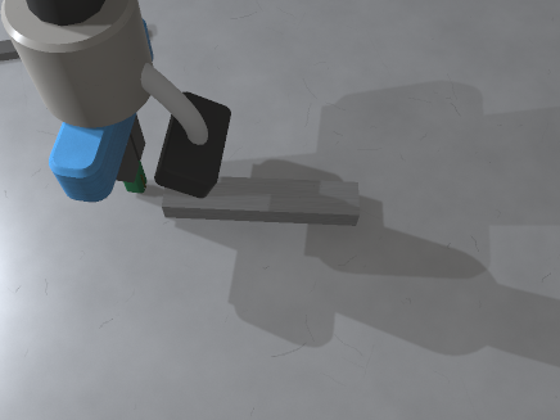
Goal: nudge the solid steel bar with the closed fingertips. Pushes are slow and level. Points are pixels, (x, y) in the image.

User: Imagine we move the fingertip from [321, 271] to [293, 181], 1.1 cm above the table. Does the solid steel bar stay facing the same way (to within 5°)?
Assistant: No.
